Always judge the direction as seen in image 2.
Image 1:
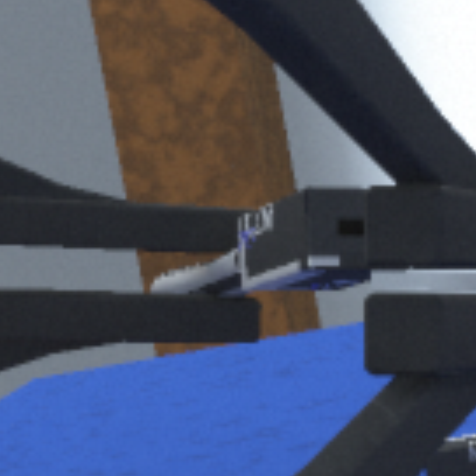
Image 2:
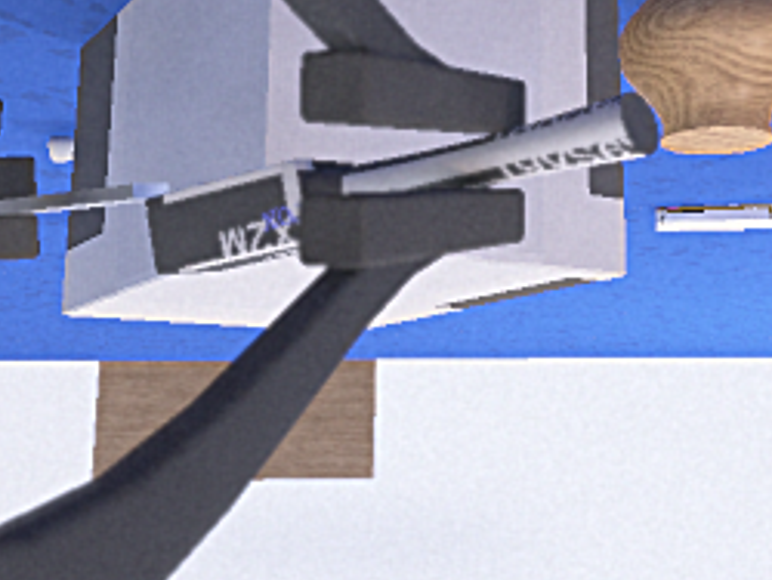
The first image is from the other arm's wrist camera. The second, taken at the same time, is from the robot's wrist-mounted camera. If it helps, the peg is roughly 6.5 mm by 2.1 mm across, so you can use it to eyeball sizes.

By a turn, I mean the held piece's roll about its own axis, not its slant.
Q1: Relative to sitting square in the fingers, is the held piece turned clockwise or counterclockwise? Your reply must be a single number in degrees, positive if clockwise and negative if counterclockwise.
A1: +2
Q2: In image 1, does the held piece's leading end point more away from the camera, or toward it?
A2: Toward
